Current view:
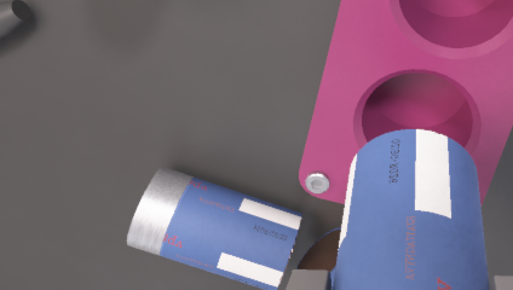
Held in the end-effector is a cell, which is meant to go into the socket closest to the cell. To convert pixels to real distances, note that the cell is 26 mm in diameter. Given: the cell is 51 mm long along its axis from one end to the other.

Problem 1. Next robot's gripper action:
Swing the cell's back end 9 deg closer to the camera, pivoting on its tip. Move the cell 7 mm farther from the camera. Then slide it straight in.
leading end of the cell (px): (413, 177)
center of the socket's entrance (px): (416, 127)
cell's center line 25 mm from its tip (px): (411, 285)
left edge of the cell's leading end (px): (349, 175)
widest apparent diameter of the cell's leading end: 127 px
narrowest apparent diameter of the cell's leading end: 93 px
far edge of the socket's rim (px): (415, 174)
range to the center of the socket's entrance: 15.8 cm
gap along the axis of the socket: 30 mm
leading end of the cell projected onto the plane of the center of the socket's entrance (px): (416, 104)
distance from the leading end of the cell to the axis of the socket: 7 mm
